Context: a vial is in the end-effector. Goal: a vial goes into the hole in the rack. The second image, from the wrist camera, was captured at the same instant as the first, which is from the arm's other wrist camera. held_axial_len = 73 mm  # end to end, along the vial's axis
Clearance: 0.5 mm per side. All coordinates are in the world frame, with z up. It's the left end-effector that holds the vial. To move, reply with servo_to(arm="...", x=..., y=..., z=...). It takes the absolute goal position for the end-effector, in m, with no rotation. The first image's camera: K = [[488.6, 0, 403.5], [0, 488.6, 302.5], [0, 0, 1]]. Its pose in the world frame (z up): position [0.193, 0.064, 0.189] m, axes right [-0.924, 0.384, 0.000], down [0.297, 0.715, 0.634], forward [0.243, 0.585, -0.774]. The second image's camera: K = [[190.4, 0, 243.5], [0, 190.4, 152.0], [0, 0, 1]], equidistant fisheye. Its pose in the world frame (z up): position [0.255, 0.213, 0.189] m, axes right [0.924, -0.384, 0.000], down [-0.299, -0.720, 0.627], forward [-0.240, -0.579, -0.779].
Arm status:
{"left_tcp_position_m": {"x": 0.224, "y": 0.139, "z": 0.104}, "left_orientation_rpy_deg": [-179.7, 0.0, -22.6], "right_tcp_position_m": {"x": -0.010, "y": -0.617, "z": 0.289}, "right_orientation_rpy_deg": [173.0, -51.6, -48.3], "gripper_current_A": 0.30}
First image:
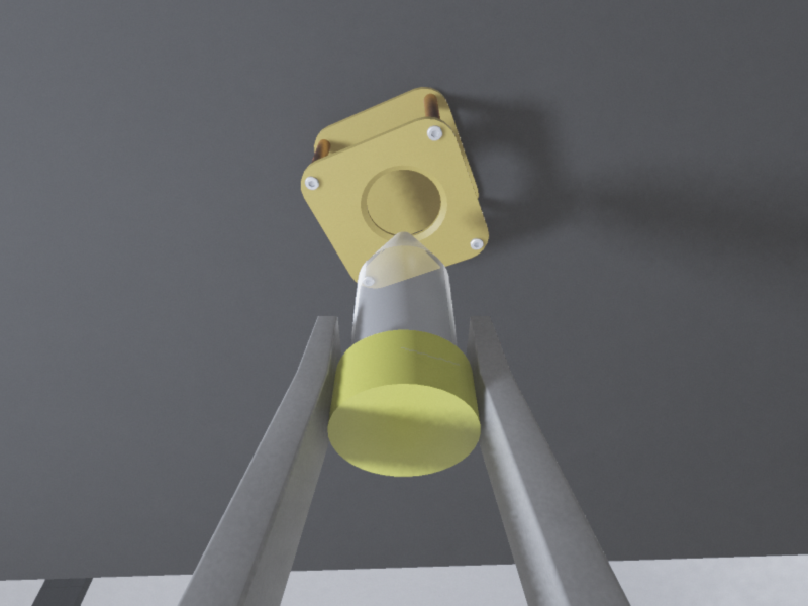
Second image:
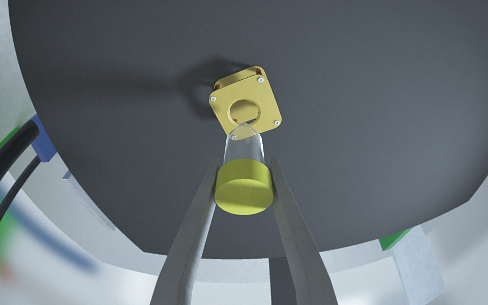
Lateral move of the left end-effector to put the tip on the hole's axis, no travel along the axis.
servo_to(arm="left", x=0.224, y=0.139, z=0.104)
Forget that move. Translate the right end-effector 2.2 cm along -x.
servo_to(arm="right", x=-0.032, y=-0.617, z=0.289)
